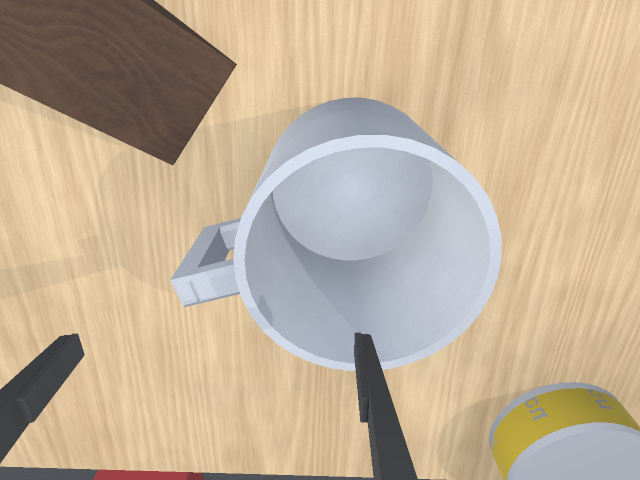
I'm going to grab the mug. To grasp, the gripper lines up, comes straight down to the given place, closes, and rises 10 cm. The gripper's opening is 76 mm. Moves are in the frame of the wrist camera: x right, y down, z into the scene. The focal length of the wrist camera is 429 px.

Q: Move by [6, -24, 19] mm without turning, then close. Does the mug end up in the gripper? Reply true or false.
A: true

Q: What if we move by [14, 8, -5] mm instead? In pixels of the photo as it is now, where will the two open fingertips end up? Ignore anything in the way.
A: [123, 378] and [408, 377]

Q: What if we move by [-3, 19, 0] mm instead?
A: [70, 410] and [342, 410]
